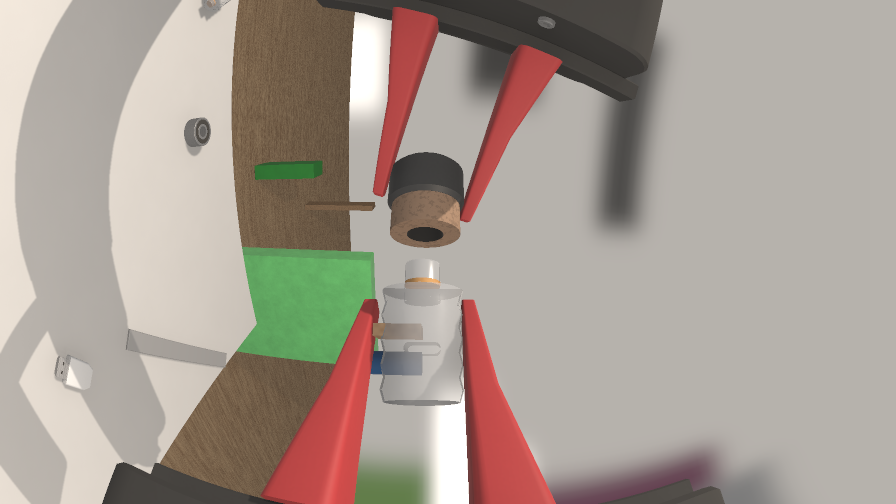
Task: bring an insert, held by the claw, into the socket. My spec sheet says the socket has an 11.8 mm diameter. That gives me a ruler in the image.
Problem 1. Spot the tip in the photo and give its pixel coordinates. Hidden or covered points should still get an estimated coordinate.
(422, 264)
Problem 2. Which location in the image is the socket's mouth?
(425, 234)
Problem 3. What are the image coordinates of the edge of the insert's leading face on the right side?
(439, 264)
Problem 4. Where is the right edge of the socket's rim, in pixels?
(443, 235)
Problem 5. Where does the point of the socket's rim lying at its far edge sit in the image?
(424, 241)
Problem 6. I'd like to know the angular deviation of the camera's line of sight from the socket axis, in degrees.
66.0
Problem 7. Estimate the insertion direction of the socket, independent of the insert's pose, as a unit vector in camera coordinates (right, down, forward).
[0.00, -0.93, 0.36]
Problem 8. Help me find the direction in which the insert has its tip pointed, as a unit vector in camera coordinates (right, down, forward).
[-0.01, -0.94, 0.35]
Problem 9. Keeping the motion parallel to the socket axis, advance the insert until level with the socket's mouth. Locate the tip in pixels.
(423, 229)
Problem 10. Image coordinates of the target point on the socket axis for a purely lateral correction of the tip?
(424, 268)
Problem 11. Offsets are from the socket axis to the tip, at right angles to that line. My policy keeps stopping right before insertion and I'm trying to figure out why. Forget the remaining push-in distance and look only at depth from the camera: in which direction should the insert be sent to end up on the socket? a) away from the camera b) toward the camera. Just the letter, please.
a
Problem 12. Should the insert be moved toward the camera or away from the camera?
away from the camera
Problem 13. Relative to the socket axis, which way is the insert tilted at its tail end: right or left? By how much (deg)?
0.3 deg right
